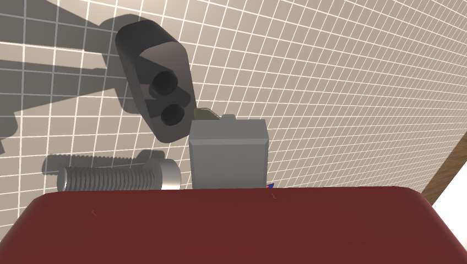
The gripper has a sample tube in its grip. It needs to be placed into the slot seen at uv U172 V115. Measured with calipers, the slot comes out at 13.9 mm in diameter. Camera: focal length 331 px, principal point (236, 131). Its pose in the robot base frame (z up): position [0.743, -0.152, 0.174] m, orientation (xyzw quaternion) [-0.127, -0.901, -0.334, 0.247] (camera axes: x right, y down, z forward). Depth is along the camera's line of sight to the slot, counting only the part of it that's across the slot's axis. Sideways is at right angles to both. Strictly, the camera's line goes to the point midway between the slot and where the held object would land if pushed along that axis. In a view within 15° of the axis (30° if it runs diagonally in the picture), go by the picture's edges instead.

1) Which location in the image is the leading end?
(195, 110)

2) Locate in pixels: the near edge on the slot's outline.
(166, 107)

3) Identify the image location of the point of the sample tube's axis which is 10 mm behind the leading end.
(204, 117)

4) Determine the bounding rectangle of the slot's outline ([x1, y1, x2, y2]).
[160, 103, 184, 125]

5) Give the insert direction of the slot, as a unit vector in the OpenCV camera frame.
[-0.53, -0.54, 0.65]

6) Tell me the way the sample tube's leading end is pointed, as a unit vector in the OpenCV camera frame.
[-0.53, -0.42, 0.74]

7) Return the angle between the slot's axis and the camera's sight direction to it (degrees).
39.8°

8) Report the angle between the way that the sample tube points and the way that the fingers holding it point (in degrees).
30.4°

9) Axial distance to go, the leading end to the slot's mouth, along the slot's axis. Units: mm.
7 mm

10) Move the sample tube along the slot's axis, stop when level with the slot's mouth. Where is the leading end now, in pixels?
(189, 103)

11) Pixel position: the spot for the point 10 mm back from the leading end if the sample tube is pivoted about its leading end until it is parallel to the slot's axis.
(204, 120)

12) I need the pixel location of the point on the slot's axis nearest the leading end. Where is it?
(178, 122)

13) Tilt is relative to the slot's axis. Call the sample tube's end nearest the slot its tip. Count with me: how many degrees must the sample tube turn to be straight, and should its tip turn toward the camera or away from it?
7.3 degrees, toward the camera.

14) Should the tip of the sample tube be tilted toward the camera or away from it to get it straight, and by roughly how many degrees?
Toward the camera, 7.3°

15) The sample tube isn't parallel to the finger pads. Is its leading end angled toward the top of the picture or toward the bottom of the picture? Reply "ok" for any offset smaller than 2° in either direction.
ok

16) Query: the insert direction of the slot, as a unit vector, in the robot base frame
[0.00, 0.00, -1.00]

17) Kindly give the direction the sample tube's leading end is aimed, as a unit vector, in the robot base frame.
[0.02, 0.14, -0.99]

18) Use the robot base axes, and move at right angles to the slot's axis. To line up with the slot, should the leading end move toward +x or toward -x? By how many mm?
+x, 11 mm

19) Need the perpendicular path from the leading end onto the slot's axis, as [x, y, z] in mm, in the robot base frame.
[10.8, 2.9, 0.0]

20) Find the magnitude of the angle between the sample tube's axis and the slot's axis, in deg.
8.3°
